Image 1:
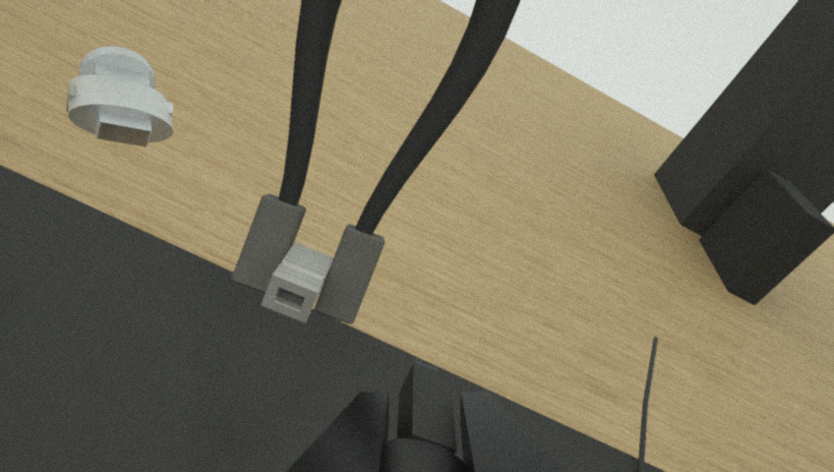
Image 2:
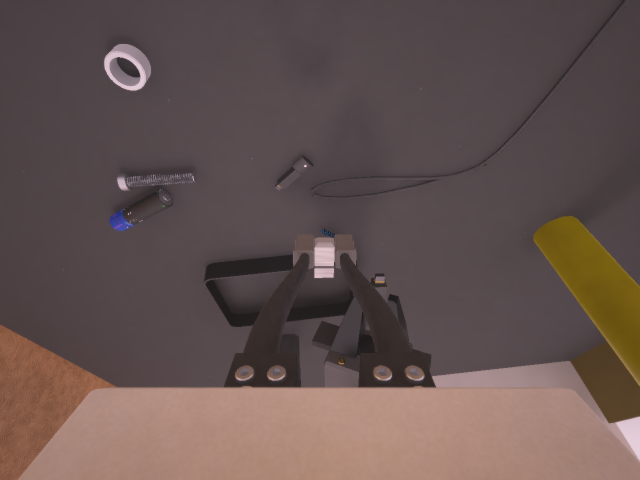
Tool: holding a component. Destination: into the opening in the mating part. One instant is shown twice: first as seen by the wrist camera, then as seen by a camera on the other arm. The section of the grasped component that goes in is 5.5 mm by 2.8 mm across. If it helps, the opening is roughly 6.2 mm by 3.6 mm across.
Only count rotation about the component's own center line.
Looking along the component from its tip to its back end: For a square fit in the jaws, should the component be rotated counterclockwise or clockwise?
Clockwise

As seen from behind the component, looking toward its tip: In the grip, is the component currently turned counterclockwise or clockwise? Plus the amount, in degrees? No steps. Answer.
23° clockwise
